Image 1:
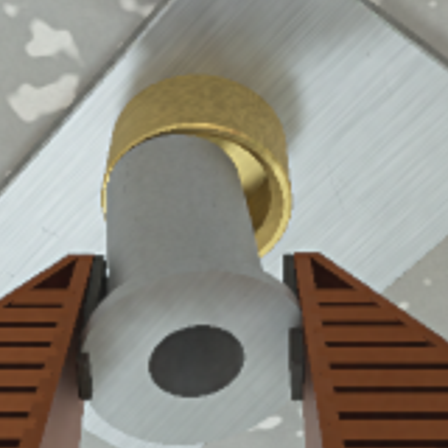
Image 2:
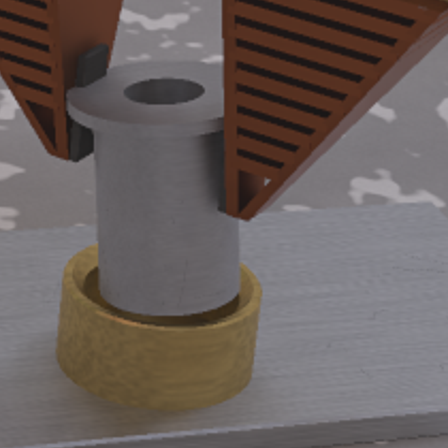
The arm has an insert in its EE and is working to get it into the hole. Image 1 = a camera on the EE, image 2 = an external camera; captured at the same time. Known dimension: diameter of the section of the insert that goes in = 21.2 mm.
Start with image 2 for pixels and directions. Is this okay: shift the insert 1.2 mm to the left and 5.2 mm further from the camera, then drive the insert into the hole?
Not yet. Swing the insert's tail end 7° to the right and 4° nearer to the camera, pivoting on its leading end. Then make that move, and guide it straight in.
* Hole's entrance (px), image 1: (196, 205)
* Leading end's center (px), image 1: (173, 191)
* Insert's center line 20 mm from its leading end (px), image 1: (187, 290)
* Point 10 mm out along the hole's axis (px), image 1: (194, 251)
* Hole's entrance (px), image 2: (162, 280)
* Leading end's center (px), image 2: (169, 287)
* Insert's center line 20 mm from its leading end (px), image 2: (166, 163)
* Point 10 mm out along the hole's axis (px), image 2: (169, 221)
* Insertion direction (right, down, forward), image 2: [-0.07, 0.91, 0.42]
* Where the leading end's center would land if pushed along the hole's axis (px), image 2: (168, 296)
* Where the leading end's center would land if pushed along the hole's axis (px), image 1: (173, 184)
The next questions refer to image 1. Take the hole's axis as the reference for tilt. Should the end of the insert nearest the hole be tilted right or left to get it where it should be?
right
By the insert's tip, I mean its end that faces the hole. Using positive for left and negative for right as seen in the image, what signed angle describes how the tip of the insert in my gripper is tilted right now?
8°
